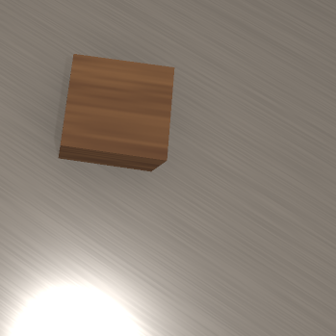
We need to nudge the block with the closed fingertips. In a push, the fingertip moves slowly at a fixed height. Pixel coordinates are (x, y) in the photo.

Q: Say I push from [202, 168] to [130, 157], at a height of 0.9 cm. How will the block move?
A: It slides, and turns clockwise by about 30° (seen from above).

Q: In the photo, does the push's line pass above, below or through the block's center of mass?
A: Below it

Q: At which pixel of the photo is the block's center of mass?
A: [113, 114]

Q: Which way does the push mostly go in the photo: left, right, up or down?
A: left
